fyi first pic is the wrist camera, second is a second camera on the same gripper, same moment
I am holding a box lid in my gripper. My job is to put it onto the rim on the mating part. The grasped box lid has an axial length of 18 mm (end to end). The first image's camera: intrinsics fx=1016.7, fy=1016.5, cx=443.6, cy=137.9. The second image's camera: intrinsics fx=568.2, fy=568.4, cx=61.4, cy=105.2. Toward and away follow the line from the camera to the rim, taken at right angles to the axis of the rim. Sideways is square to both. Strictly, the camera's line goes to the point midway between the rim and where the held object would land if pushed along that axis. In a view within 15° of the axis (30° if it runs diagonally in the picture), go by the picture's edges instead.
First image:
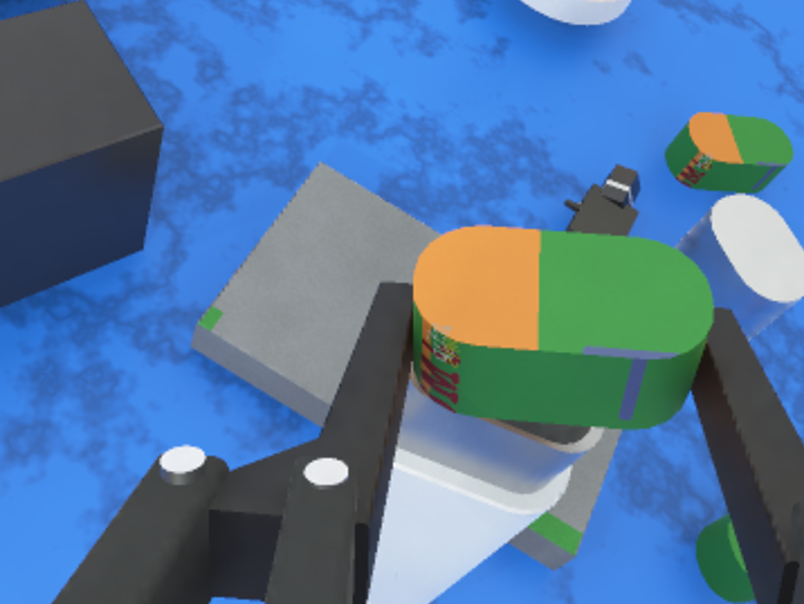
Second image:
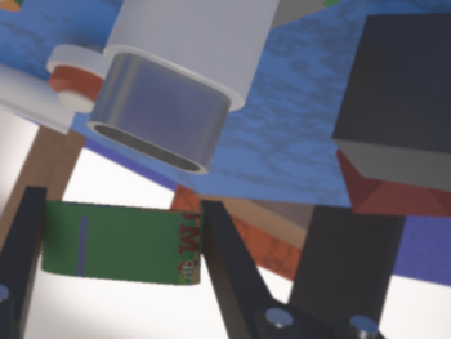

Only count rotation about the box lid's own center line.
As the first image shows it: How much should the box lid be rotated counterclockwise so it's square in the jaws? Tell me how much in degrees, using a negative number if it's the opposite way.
0.0
